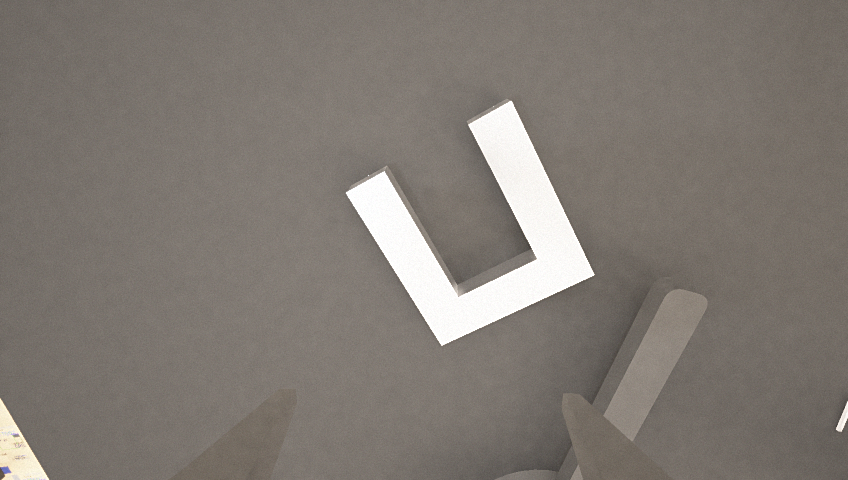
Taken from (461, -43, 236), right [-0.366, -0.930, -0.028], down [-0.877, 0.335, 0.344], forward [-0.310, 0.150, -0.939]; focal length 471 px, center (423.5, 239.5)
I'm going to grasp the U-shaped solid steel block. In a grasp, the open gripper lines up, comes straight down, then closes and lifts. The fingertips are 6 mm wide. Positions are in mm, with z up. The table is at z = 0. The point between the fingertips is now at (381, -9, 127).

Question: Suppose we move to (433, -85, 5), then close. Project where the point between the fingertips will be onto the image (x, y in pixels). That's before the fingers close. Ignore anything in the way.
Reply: (544, 93)

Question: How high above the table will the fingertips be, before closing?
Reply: 5 mm

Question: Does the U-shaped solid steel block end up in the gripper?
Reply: No.

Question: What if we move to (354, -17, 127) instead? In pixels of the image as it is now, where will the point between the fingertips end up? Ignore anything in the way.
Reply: (486, 459)

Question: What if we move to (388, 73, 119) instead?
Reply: (181, 438)

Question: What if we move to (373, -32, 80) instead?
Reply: (494, 311)
